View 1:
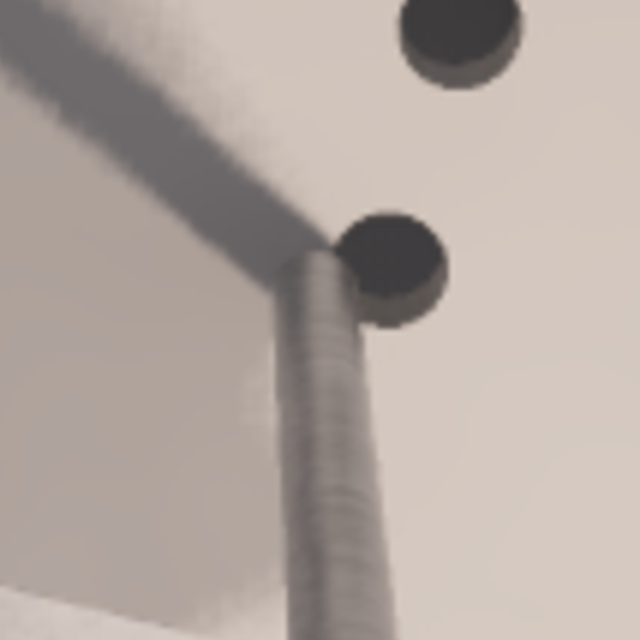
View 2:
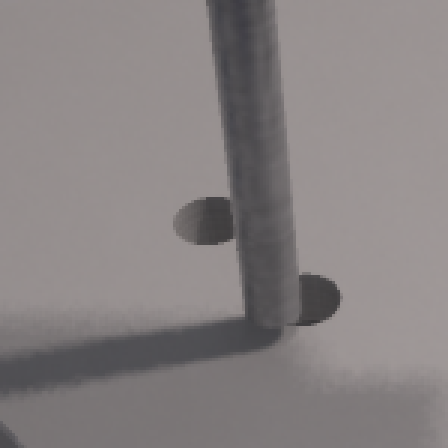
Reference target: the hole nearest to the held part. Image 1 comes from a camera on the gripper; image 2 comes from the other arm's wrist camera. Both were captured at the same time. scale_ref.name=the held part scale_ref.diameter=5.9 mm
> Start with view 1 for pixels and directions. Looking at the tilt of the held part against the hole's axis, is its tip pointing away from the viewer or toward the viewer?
Toward
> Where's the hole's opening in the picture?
(388, 270)
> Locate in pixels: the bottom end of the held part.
(314, 292)
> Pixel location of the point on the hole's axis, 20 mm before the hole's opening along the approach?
(393, 368)
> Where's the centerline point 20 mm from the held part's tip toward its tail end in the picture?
(324, 407)
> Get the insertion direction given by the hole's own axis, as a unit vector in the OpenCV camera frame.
[0.05, -0.45, 0.89]
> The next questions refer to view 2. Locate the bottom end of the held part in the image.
(272, 308)
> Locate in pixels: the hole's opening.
(302, 299)
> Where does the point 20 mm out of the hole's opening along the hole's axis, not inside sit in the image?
(276, 146)
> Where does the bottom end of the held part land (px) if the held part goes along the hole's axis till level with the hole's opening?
(276, 328)
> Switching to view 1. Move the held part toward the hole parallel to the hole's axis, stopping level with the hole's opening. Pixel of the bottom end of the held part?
(315, 279)
